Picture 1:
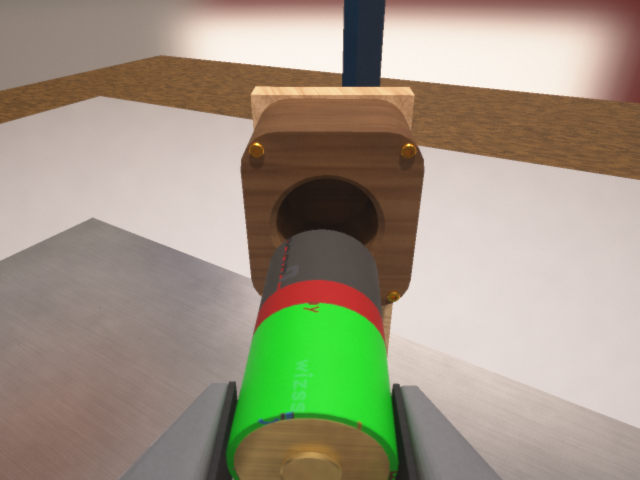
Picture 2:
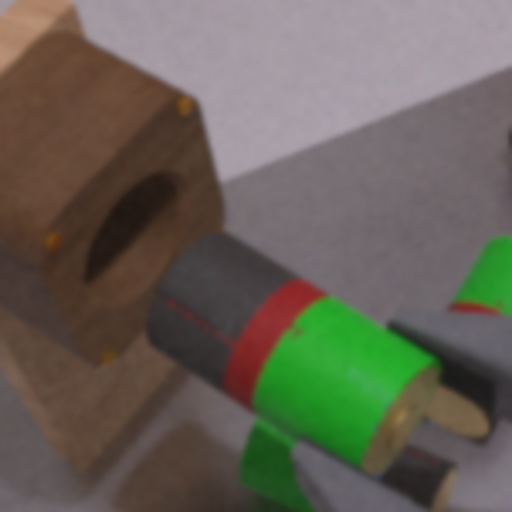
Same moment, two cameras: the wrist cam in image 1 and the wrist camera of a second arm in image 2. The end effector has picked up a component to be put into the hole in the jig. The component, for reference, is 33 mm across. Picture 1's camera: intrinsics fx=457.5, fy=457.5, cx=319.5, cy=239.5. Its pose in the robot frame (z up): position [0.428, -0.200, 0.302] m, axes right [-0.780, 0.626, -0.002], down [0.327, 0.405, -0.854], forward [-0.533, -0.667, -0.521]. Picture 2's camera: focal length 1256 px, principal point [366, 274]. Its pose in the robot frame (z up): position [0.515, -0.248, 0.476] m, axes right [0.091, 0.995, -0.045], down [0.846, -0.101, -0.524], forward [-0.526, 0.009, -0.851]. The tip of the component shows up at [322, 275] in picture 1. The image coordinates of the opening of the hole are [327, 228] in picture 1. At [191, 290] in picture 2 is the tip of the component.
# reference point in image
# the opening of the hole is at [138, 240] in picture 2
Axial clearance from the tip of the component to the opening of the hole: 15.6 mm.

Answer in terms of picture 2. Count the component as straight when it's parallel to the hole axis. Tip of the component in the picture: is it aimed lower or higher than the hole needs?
higher
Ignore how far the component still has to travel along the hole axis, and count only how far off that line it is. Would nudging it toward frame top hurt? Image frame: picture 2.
No
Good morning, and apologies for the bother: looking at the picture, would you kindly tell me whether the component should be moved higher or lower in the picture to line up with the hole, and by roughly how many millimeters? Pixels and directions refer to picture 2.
Higher, by 3.7 mm
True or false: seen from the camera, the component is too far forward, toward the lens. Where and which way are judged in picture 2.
False
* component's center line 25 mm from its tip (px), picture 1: [319, 334]
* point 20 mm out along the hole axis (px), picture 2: [203, 279]
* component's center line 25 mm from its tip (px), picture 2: [273, 342]
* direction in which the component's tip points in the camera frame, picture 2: [-0.81, -0.49, 0.32]
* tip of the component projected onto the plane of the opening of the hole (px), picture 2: [141, 260]
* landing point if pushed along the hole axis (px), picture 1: [323, 247]
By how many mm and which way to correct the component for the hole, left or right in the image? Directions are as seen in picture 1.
1.0 mm right
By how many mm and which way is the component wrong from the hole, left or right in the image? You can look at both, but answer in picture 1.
1.0 mm left
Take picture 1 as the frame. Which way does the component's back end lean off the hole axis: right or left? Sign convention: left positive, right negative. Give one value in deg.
1
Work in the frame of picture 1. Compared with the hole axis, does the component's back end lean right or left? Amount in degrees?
1° left
